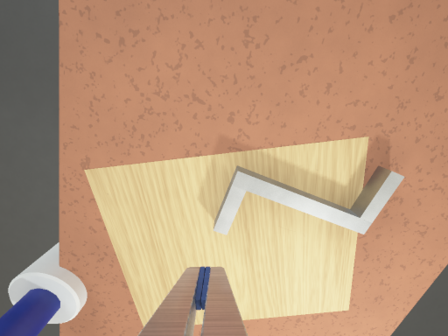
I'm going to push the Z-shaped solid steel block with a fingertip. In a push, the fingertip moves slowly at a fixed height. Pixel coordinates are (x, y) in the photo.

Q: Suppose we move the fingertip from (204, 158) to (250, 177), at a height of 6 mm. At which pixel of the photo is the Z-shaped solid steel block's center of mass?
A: (301, 200)

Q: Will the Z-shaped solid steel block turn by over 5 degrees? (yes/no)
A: no
